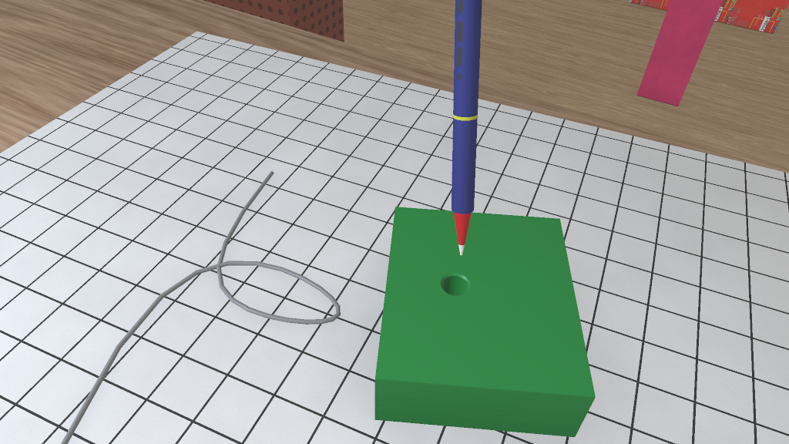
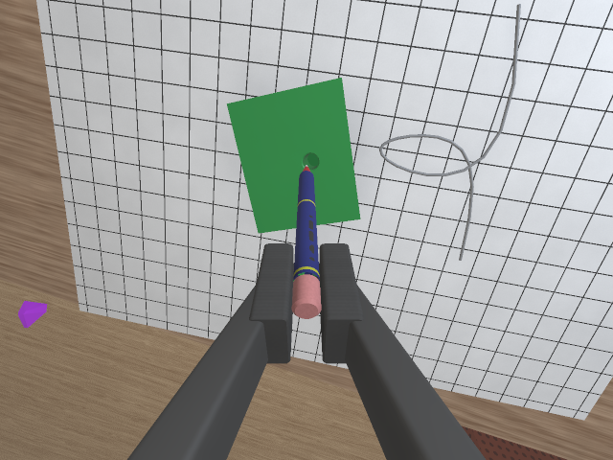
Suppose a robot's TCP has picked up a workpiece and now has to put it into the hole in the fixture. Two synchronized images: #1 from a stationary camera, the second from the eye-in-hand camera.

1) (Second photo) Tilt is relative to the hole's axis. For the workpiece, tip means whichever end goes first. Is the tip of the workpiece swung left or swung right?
It's swung left.
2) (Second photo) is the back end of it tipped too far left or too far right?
right
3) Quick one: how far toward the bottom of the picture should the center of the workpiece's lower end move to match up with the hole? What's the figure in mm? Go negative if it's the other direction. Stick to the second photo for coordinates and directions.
-0.8
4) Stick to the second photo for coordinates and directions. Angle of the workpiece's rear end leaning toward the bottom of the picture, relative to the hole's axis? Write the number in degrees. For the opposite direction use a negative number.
+15
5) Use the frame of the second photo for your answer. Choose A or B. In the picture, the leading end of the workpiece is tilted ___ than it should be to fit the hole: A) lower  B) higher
B
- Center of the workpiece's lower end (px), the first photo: [461, 254]
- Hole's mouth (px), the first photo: [455, 284]
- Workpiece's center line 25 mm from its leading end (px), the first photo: [462, 201]
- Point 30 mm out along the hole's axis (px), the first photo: [462, 236]
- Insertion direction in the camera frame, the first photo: [-0.03, 0.73, 0.68]
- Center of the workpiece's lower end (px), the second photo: [306, 165]
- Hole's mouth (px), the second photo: [310, 161]
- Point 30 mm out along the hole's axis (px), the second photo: [304, 165]
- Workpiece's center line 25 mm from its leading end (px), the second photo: [306, 180]
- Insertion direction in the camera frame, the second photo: [0.13, -0.31, 0.94]
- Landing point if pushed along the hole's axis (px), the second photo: [309, 163]
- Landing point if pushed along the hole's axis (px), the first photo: [456, 283]
